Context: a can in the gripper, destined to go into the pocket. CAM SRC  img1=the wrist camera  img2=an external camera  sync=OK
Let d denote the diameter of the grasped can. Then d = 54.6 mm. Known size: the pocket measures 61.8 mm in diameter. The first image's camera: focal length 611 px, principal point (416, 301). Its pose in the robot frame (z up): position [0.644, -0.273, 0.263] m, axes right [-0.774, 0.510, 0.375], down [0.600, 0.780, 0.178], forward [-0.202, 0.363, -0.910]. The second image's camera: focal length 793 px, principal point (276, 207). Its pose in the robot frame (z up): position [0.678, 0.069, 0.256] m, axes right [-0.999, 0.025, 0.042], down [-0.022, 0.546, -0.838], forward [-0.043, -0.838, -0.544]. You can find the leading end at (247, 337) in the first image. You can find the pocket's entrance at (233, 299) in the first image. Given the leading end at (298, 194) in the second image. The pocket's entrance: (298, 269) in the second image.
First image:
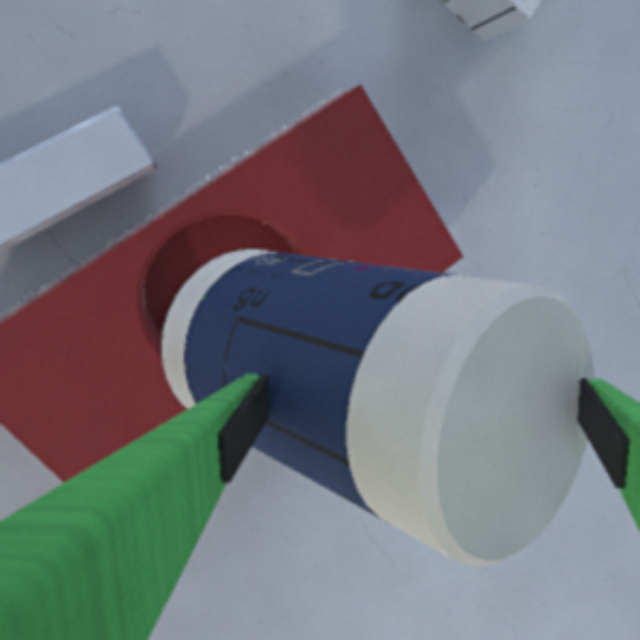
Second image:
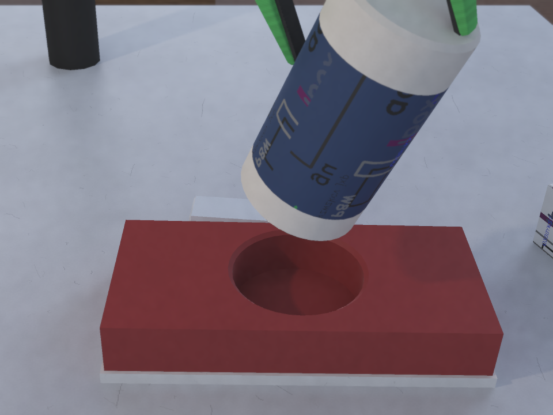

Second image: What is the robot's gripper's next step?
Tilt the can's tail end 20° to the left and 11° further from the camera, pivoting on its leading end. Shift the can 3.7 mm further from the camera. Then guide it straight in.
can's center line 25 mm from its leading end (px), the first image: (293, 352)
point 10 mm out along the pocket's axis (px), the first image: (236, 304)
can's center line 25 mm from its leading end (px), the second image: (322, 154)
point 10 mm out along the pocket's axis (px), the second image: (299, 251)
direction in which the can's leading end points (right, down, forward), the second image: [-0.38, 0.65, 0.66]
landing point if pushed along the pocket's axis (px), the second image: (292, 273)
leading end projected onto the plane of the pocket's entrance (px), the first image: (233, 310)
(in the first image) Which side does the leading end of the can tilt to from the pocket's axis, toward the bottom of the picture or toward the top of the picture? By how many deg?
down, 1°
